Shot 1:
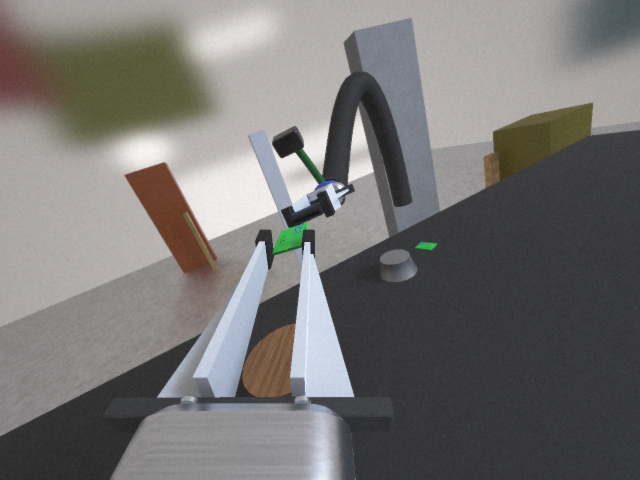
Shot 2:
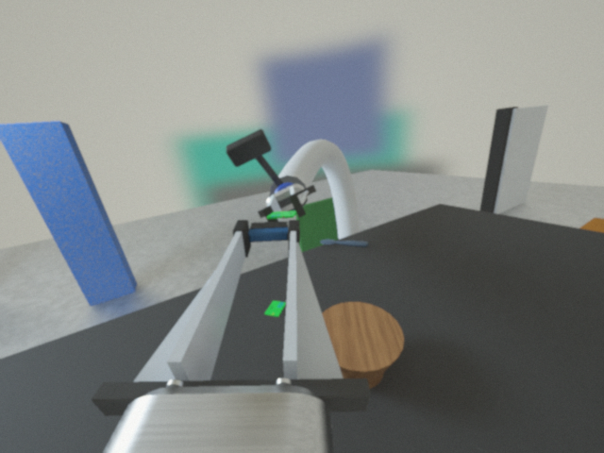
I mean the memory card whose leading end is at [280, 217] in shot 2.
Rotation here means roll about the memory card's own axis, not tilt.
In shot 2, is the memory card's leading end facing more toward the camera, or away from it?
toward

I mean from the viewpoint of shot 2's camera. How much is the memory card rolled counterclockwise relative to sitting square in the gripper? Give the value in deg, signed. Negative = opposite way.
-23
